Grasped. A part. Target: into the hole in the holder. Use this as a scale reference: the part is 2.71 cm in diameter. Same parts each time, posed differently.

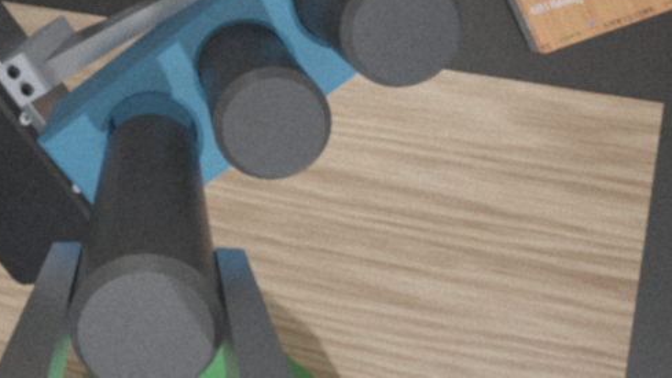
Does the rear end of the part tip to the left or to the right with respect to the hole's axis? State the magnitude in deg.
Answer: 0 deg
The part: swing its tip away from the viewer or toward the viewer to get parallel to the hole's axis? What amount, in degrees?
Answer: 0 deg
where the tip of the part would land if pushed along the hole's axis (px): [152, 140]

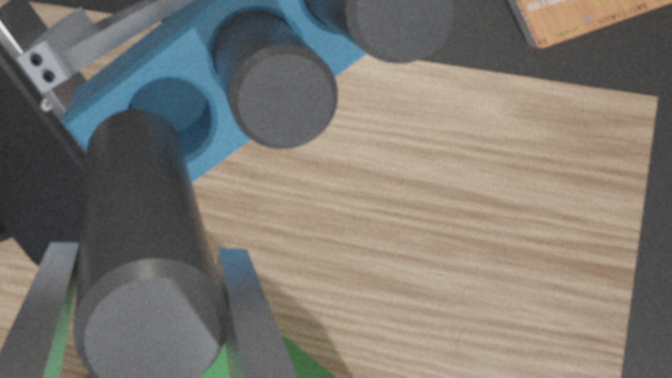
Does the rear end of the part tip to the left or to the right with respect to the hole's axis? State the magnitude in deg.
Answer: 6 deg right
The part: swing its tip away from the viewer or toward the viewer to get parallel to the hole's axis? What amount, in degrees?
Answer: 2 deg away
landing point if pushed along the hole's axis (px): [137, 120]

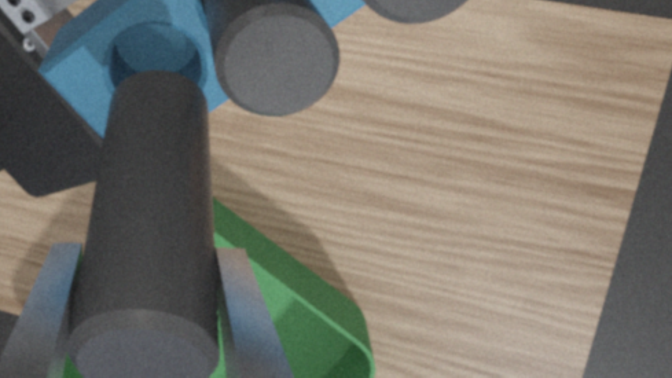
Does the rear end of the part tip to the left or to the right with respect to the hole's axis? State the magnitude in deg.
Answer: 1 deg left
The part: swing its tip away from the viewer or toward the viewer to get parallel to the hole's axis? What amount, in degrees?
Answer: 12 deg away
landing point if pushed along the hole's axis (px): [160, 80]

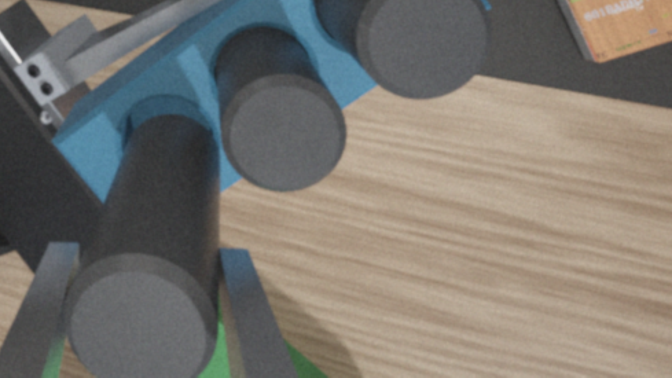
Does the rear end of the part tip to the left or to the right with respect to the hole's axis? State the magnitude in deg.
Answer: 2 deg left
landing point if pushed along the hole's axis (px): [174, 145]

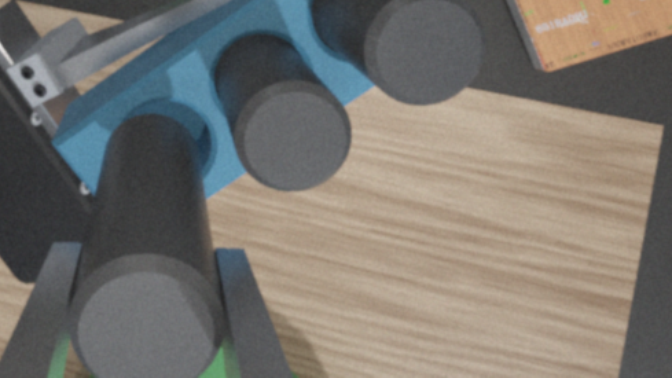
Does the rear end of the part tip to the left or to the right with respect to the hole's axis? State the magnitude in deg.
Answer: 0 deg
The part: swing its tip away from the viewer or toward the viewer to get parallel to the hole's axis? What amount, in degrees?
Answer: 0 deg
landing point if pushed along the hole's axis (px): [152, 138]

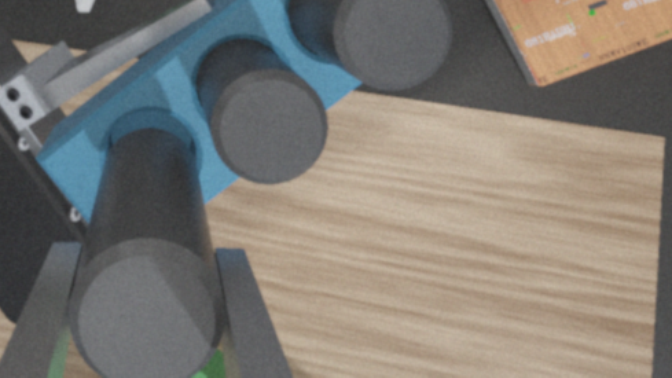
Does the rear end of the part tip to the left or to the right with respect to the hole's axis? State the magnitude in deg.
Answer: 0 deg
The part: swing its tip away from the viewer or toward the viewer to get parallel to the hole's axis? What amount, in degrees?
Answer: 1 deg toward
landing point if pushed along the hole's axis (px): [150, 159]

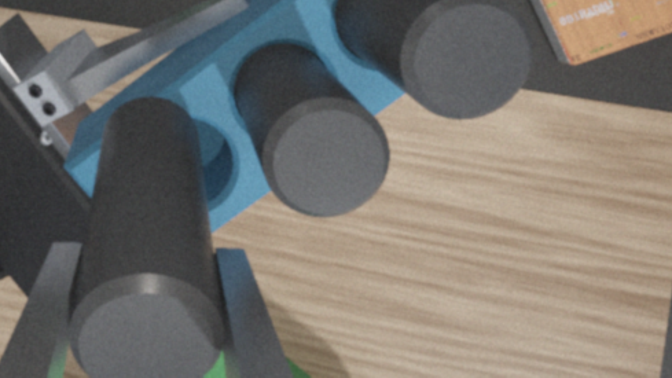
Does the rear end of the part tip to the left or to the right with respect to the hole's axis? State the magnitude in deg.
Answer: 0 deg
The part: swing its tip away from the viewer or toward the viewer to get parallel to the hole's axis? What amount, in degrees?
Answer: 7 deg away
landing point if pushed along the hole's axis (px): [150, 133]

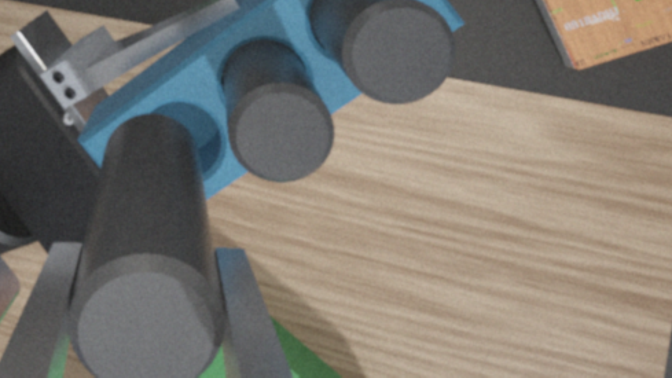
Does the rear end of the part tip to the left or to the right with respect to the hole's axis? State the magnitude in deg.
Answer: 5 deg right
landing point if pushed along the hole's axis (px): [159, 117]
